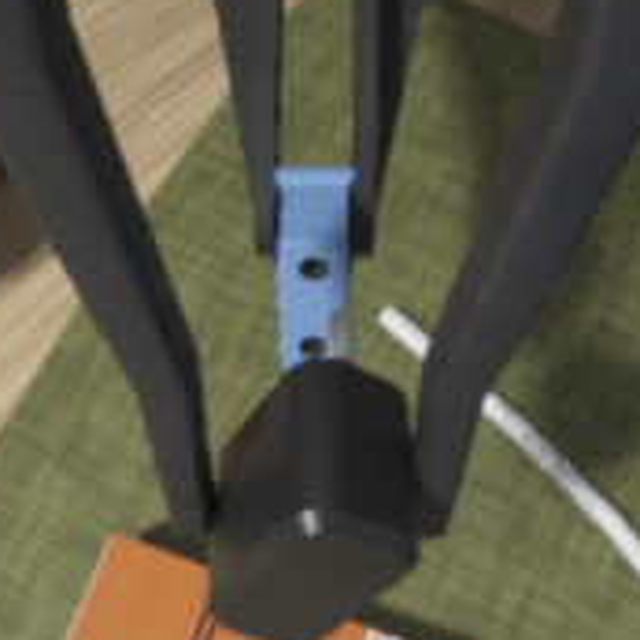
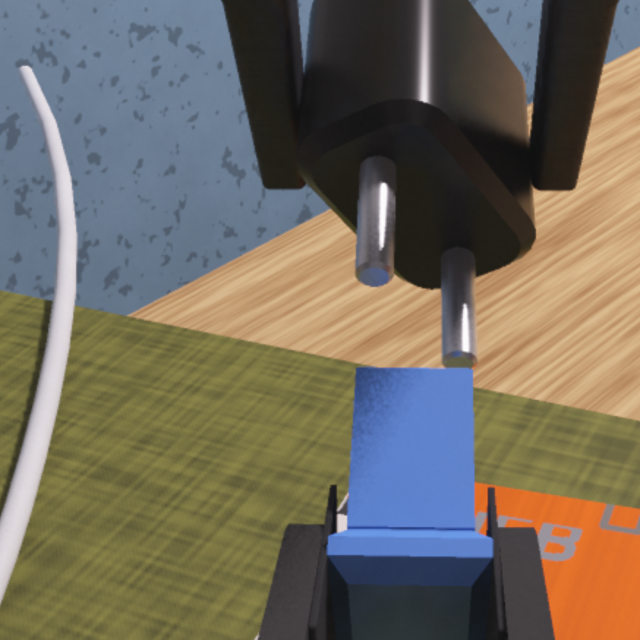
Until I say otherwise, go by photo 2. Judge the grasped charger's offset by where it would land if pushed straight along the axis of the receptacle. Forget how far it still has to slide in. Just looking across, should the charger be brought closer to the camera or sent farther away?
farther away
